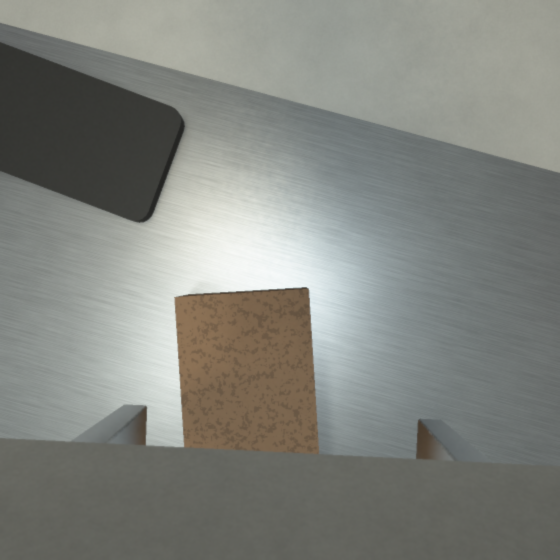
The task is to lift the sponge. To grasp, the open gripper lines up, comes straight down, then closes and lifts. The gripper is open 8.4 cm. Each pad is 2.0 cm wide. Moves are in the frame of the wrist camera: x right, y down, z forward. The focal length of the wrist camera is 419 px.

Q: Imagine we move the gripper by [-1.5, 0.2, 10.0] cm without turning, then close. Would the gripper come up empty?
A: No.

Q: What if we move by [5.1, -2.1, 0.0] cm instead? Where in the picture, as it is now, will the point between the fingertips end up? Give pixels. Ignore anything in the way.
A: [445, 377]

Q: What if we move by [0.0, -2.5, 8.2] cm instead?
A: [280, 331]

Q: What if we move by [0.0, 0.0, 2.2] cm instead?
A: [280, 420]
